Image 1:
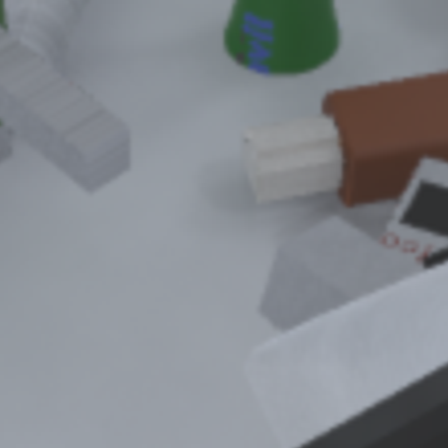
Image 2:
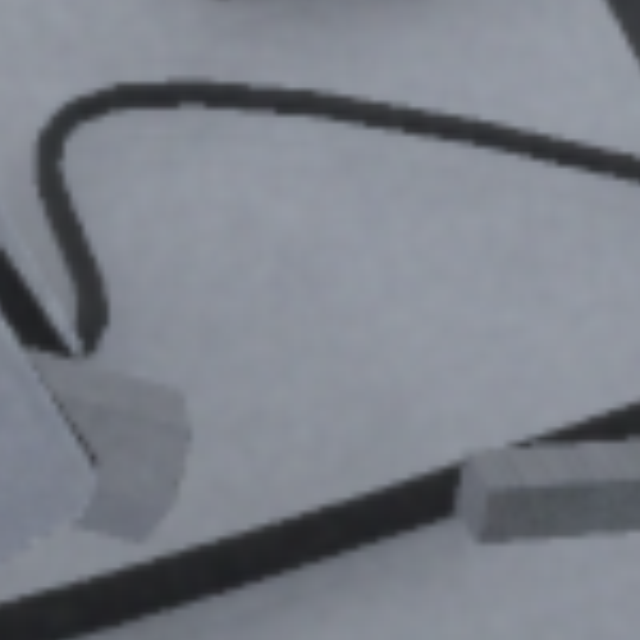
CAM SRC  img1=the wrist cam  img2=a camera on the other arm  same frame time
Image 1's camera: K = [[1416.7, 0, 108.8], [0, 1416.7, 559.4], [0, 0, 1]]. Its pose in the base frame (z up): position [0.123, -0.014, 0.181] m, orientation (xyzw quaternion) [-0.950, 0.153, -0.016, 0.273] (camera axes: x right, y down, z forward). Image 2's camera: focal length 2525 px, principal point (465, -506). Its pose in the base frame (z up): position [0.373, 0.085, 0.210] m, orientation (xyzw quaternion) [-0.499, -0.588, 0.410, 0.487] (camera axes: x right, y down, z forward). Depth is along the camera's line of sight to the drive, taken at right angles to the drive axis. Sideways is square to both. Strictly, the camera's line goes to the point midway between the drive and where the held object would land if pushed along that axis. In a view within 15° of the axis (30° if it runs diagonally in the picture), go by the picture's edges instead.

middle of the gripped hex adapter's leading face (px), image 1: (312, 278)
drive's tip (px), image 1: (108, 160)
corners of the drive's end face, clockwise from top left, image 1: (84, 152), (128, 124), (131, 168), (88, 195)
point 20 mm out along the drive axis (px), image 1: (230, 258)
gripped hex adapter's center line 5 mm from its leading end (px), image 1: (343, 300)
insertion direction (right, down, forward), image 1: [-0.64, -0.64, 0.43]
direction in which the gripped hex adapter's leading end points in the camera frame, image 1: [-0.49, -0.55, 0.67]
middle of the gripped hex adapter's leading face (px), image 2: (164, 466)
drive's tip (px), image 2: (472, 497)
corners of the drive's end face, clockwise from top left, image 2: (465, 448), (489, 487), (478, 547), (455, 507)
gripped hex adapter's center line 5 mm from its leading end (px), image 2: (113, 453)
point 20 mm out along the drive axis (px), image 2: (273, 512)
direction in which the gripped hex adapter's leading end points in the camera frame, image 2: [0.89, 0.36, 0.29]
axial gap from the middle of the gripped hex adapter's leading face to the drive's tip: 31 mm
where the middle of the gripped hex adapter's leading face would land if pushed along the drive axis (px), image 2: (483, 445)
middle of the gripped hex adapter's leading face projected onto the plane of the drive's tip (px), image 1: (107, 118)
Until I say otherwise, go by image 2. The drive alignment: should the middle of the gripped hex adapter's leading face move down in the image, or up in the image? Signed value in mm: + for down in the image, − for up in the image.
5
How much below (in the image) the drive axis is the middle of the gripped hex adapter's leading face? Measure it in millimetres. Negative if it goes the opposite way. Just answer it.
-5
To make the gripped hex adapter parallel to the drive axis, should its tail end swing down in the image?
yes
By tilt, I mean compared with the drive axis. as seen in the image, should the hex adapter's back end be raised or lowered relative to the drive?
it should be lowered.
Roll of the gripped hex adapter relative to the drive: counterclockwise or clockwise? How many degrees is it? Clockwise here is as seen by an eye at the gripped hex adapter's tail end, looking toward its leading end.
counterclockwise, 1.4°
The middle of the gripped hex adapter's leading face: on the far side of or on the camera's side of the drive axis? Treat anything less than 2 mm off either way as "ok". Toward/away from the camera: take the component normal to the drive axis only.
camera's side
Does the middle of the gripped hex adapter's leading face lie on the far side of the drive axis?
no
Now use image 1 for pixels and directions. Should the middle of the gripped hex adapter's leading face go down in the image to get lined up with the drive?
yes
